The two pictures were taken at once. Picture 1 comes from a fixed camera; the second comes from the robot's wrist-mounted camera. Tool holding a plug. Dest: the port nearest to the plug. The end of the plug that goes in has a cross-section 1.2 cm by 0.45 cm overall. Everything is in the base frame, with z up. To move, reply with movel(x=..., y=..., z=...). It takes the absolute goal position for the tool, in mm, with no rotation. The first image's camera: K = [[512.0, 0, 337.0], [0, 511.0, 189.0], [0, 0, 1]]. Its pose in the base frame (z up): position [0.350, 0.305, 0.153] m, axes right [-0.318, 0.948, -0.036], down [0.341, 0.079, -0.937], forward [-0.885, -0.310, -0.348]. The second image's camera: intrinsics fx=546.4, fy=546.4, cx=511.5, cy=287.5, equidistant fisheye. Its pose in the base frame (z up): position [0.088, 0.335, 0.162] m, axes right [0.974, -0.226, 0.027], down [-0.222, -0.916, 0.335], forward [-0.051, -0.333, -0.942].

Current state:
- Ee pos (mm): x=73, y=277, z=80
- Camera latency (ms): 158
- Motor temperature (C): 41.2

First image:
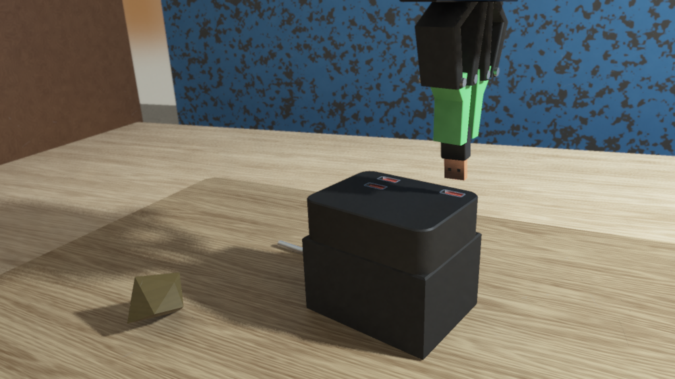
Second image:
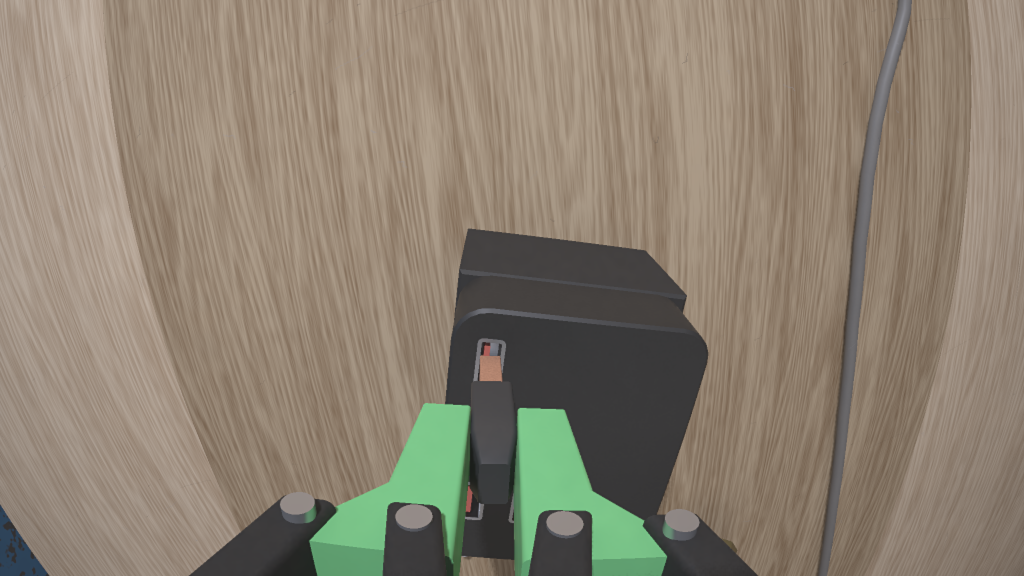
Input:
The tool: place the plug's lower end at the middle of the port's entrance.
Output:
movel(x=72, y=275, z=71)

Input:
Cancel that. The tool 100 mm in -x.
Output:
movel(x=-27, y=277, z=80)

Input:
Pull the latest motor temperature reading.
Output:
41.2 C
